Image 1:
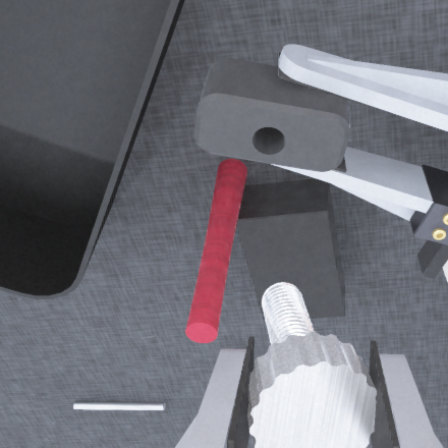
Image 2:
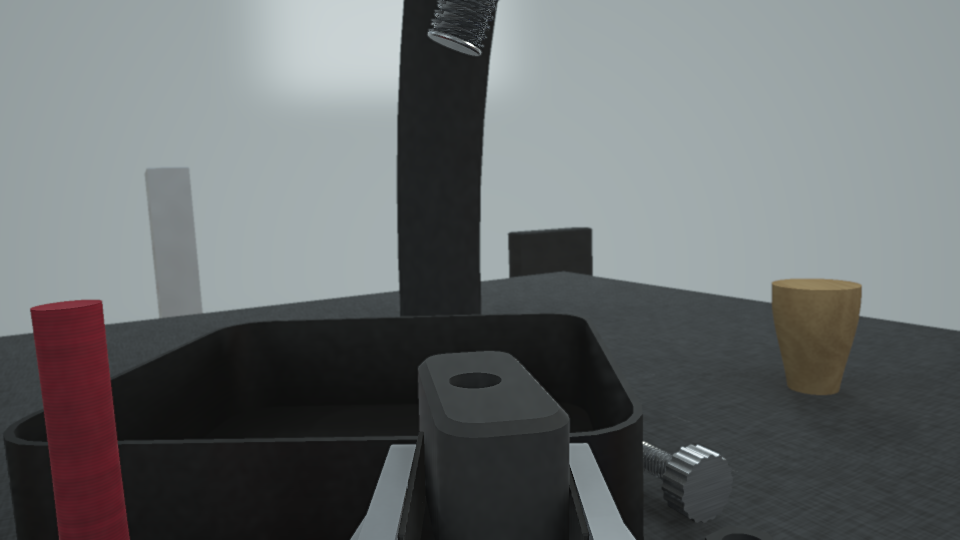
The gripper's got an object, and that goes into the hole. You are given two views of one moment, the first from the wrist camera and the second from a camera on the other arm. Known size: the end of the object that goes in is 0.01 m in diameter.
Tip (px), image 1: (281, 299)
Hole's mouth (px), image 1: (268, 141)
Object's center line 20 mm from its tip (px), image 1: (294, 345)
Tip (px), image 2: (453, 45)
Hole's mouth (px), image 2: (475, 380)
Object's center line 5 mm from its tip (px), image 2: (463, 16)
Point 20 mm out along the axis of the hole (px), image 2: (473, 279)
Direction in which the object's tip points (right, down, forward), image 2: [-0.34, 0.92, 0.18]
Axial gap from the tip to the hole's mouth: 61 mm
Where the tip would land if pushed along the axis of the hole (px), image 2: (461, 393)
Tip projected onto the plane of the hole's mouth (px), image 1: (290, 154)
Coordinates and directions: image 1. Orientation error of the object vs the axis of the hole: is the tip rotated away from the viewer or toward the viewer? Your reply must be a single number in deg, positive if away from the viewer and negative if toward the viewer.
19
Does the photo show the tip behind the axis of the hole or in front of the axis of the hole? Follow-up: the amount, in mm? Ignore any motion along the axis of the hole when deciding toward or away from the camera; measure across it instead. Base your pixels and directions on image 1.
5 mm behind
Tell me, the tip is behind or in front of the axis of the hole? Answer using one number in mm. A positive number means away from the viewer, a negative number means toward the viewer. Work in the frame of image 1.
5
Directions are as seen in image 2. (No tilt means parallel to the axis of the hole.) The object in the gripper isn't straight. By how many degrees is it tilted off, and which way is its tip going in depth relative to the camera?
5°, tip away from the camera
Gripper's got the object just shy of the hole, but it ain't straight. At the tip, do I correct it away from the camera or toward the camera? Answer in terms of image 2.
Toward
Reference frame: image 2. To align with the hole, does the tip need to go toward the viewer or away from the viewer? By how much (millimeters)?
8 mm away
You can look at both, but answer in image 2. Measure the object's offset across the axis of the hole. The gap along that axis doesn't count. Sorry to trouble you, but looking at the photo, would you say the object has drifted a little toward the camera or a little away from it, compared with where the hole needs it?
toward
